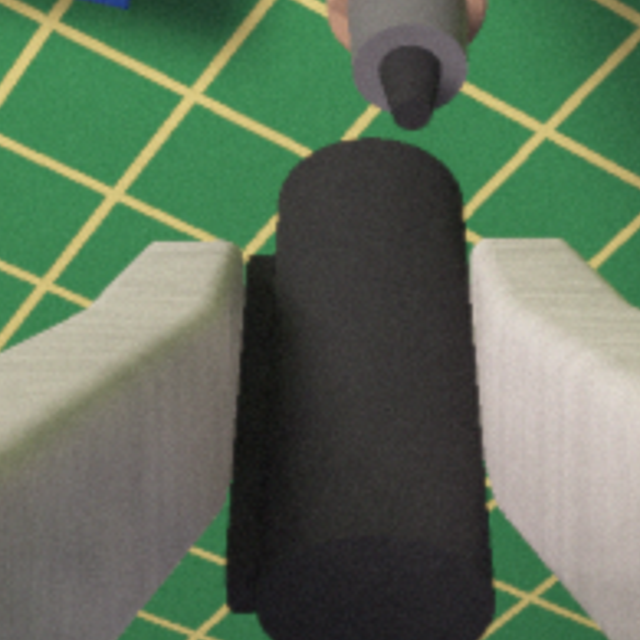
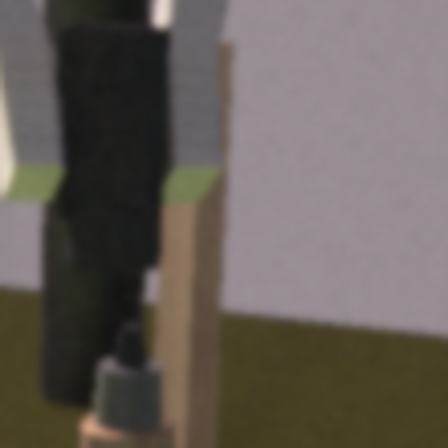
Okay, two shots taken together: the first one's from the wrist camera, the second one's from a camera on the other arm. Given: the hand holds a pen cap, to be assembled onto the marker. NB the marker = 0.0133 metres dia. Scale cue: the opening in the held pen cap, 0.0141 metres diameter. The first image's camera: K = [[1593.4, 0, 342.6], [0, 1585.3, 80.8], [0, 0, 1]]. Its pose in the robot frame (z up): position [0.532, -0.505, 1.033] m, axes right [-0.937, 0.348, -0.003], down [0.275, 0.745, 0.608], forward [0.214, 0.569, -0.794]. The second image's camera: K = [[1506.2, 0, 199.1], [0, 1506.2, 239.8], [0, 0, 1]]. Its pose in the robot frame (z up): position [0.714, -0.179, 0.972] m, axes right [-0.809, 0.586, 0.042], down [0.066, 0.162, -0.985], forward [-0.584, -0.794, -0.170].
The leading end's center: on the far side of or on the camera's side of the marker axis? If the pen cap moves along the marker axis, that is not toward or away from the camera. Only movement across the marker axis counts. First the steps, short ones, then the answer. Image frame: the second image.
The second image: leading end at [113, 264], marker at [132, 326]
The first image: leading end at [370, 206], marker at [412, 115]
Let g be the gap along the axis, d the offset away from the second image's camera, and s the offset to the right in the second image
s ≈ -3.9 mm
In the second image it looks 11.3 mm out along the axis: 0.97 g + 0.23 d = 11.3
In the first image it looks 8.5 mm out along the axis: 0.63 g - 0.75 d + 0.23 s = 8.5
Solving: g = 12.2 mm, d = -2.3 mm
=> camera's side

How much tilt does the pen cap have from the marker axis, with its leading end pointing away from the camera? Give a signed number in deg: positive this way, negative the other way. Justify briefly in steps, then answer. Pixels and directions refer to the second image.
If it were straight, the pen cap would be seen about 79° from end-on
It's seen about 78° from end-on
Its back end leans 79 - 78 = 1° towards the camera, so its leading end points away from the camera
=> 1

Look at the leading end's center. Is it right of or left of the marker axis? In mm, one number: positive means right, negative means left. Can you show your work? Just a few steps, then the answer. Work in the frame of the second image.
Leading end at [113, 264], marker at [132, 326]
Gap along the axis ≈ 12.2 mm
Pushed straight on, it lands at [111, 328]
Its miss has a component of 21.0 px left
Scale that way ≈ 5.36 px/mm
Offset = 21.0 / 5.36 = 3.9 mm
=> -3.9

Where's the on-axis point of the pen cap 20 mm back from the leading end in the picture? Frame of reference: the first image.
[372, 364]

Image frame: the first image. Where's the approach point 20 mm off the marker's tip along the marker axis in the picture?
[419, 252]

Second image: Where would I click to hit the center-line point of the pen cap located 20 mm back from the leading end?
[117, 157]

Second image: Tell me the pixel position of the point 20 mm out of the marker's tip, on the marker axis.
[136, 221]

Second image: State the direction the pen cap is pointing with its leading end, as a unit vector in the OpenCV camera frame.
[-0.04, 0.98, 0.18]

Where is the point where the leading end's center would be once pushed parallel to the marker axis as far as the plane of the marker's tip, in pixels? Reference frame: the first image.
[369, 125]
